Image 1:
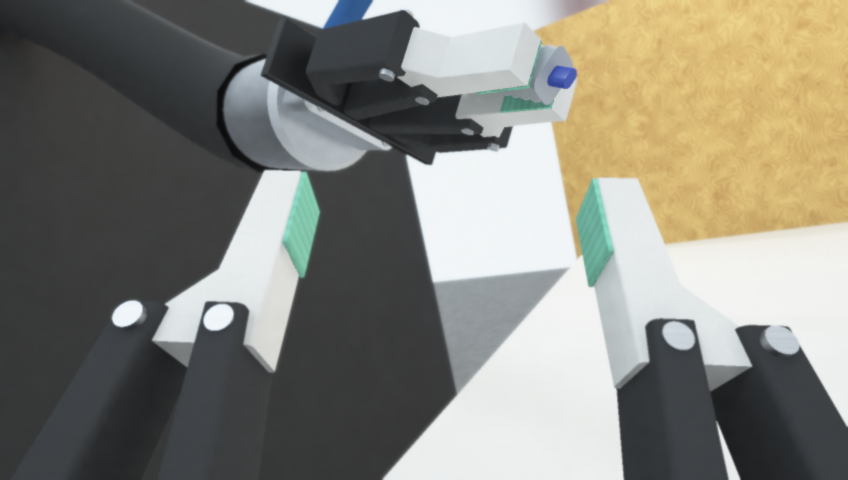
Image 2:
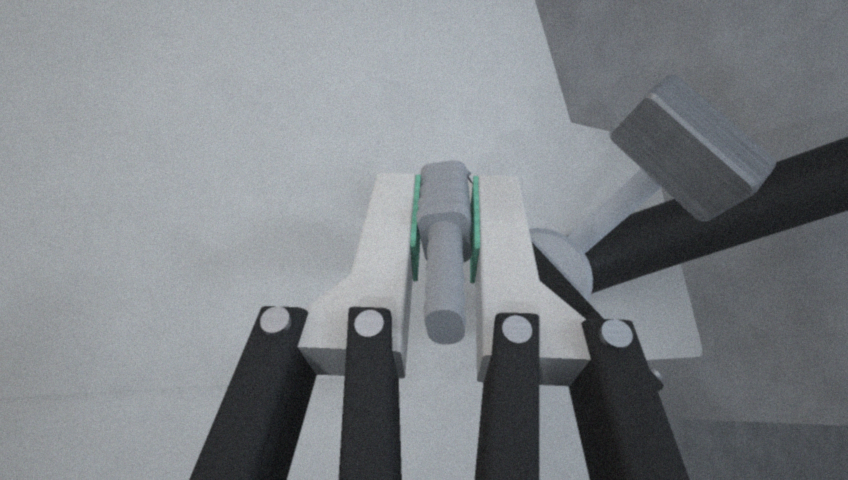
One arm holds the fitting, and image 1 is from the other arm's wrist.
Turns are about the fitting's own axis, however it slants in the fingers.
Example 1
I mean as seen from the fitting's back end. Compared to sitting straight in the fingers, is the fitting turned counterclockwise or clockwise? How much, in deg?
9 degrees counterclockwise
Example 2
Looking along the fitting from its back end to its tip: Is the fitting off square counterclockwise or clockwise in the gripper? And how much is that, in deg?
9 degrees counterclockwise
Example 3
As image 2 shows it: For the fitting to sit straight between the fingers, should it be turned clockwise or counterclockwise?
clockwise
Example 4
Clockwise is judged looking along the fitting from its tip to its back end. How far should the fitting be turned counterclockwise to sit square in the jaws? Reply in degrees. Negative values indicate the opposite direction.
9
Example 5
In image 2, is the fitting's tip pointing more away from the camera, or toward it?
away
